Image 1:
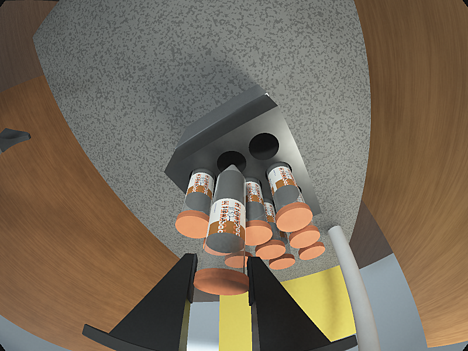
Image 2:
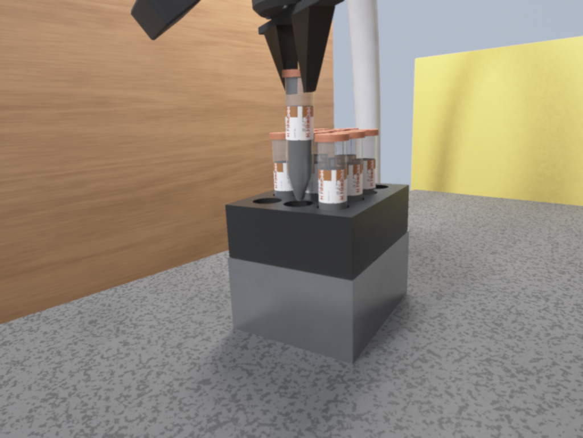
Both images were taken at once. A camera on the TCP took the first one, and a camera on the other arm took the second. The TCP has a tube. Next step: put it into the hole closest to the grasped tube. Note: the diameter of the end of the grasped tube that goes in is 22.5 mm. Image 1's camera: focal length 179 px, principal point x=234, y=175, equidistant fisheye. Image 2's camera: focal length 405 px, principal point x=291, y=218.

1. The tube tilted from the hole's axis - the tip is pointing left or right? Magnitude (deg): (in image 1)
4 degrees right
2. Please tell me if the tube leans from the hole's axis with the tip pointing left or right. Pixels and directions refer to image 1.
right
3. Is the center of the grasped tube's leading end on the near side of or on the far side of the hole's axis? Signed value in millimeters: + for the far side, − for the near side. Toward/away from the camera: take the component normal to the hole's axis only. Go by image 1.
2
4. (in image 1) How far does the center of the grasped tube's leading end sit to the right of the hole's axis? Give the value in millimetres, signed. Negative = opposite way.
1
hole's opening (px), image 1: x=231, y=163
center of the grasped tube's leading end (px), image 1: x=232, y=167
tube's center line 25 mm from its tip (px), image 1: x=230, y=185
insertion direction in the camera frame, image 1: [-0.01, -0.59, 0.80]
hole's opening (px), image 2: x=298, y=203
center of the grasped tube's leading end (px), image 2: x=300, y=200
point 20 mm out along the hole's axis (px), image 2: x=297, y=180
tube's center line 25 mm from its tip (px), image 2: x=299, y=170
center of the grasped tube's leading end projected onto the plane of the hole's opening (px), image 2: x=300, y=203
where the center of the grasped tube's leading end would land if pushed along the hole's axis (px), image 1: x=232, y=165
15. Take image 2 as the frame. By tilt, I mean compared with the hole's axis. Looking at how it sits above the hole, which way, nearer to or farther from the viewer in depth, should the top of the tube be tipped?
Away from the viewer
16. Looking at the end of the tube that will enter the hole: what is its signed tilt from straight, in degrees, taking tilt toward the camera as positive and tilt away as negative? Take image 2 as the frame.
-3°
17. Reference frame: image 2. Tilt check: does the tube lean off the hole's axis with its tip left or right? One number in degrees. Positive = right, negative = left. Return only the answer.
-2
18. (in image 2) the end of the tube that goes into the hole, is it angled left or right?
left
